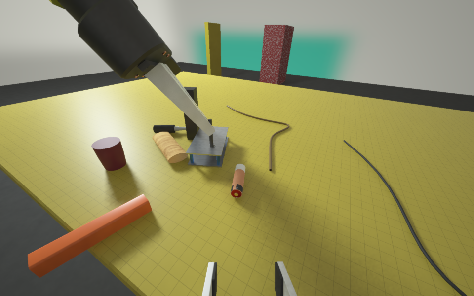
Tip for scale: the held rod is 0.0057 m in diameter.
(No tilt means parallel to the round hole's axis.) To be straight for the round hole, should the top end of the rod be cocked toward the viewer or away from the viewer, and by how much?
Toward the viewer, 9°
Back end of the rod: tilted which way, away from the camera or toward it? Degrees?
Away from the camera, 9°
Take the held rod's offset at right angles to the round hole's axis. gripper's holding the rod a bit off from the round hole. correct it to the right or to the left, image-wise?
to the right
